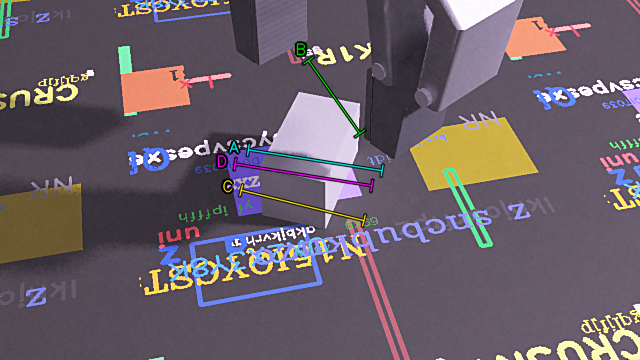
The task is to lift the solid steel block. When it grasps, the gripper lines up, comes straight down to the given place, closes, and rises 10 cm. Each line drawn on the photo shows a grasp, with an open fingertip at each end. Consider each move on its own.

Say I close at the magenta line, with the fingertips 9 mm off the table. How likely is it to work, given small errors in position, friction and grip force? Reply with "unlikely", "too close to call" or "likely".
likely

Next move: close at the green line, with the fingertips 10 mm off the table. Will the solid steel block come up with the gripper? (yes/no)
no
